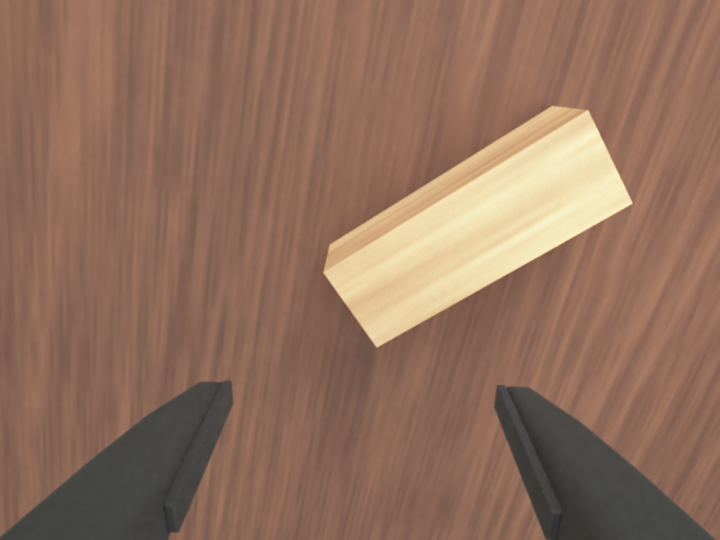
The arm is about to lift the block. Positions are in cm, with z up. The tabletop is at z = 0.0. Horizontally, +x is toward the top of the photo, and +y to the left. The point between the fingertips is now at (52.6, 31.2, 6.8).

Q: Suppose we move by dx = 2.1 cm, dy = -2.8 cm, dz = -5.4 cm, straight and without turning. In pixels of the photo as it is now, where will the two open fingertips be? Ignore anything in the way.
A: (351, 247) and (548, 250)

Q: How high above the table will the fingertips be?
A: 1.4 cm

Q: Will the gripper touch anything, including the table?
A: Yes.

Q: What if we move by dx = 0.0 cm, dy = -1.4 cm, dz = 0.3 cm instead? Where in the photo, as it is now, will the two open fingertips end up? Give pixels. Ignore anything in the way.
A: (287, 399) and (556, 403)

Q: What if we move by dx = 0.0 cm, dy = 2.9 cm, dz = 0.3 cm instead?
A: (113, 398) and (380, 402)

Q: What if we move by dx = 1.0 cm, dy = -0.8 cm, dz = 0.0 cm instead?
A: (260, 355) and (529, 359)

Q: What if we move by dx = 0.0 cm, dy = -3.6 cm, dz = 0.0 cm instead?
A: (376, 392) and (639, 396)

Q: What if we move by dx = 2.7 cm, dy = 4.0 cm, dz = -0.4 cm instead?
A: (64, 285) and (335, 289)

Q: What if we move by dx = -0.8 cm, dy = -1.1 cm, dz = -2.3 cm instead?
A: (290, 371) and (510, 374)

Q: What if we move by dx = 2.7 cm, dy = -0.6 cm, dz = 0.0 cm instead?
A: (249, 292) and (532, 296)
